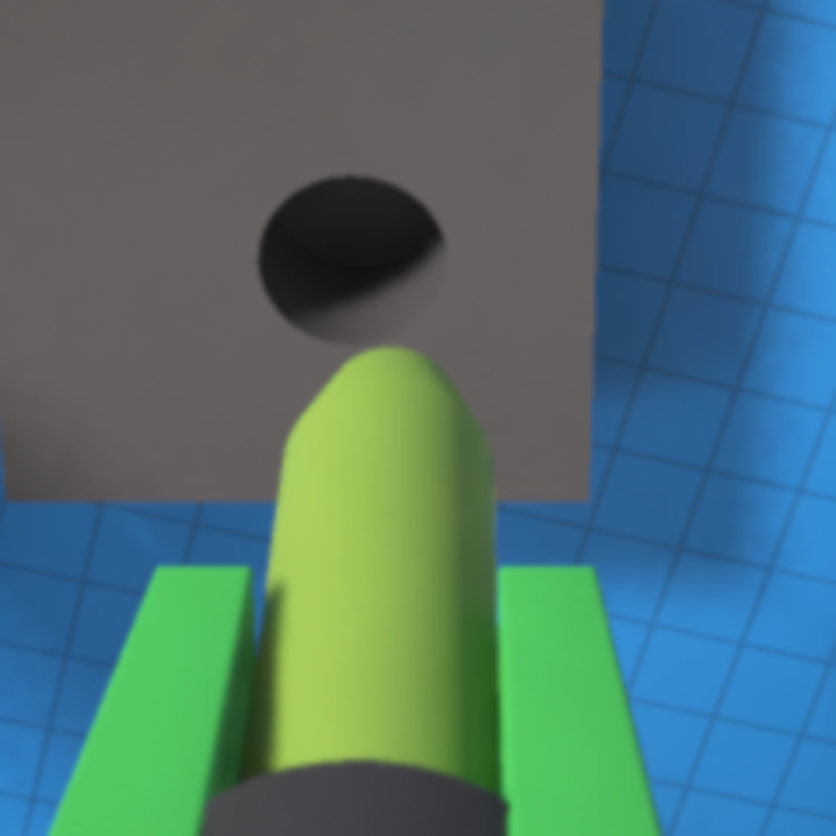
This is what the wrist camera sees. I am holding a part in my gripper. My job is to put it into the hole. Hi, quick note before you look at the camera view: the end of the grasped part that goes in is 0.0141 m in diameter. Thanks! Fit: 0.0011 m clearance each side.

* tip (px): (392, 404)
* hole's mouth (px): (353, 262)
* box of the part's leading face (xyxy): [327, 348, 457, 460]
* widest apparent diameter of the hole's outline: 191 px
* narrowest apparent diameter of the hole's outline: 169 px
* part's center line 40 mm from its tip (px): (370, 791)
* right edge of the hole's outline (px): (448, 269)
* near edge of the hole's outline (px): (359, 175)
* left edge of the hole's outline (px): (257, 254)
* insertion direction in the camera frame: [0.00, -0.39, 0.92]
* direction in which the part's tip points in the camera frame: [0.00, -0.39, 0.92]
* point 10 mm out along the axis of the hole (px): (347, 318)
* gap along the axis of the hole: 32.0 mm
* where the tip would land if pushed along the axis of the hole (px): (403, 208)
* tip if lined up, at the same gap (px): (332, 466)

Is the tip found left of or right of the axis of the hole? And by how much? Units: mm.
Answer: right, 3.9 mm

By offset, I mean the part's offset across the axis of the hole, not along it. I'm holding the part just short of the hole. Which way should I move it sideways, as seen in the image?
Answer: Left.

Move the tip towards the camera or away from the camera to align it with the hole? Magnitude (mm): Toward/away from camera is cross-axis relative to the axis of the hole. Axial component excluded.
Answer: away, 5.4 mm

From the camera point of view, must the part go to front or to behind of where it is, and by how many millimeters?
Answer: To behind, 5.4 mm
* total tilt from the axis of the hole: 0°
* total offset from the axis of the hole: 6.7 mm
